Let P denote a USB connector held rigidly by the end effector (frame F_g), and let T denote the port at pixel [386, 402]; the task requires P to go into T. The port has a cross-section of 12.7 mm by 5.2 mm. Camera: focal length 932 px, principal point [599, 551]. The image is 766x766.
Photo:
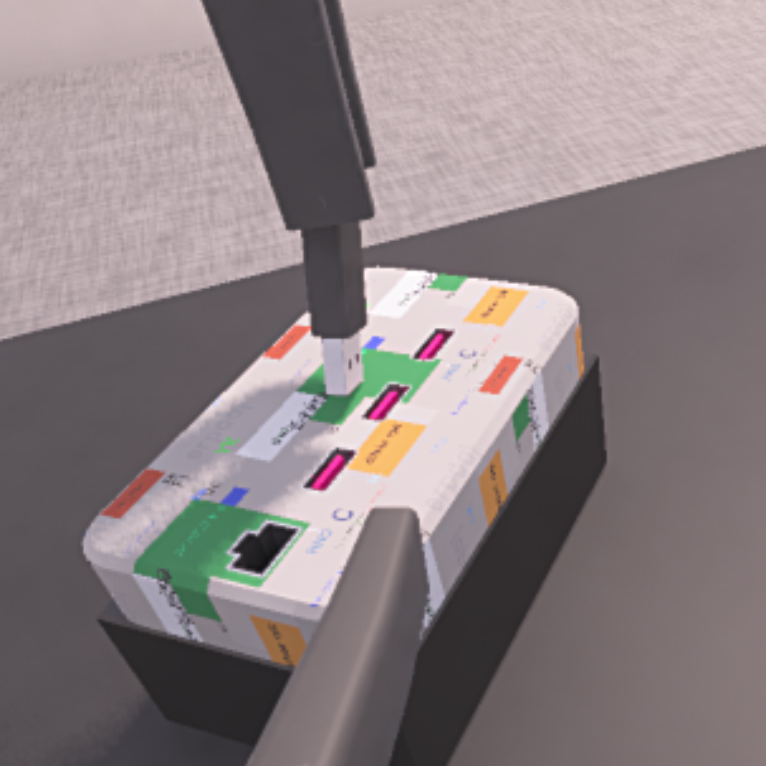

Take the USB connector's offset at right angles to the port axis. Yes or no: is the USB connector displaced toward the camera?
No
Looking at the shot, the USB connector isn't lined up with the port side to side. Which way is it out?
Left
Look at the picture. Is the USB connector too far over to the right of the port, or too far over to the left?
left
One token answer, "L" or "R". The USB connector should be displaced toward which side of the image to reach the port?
R
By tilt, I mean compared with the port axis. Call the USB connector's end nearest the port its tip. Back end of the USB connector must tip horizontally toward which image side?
Left
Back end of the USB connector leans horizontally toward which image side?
Right
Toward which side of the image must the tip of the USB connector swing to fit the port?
Right
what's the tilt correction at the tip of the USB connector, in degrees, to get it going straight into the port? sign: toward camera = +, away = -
-17°
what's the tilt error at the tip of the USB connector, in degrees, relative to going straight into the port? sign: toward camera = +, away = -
+17°
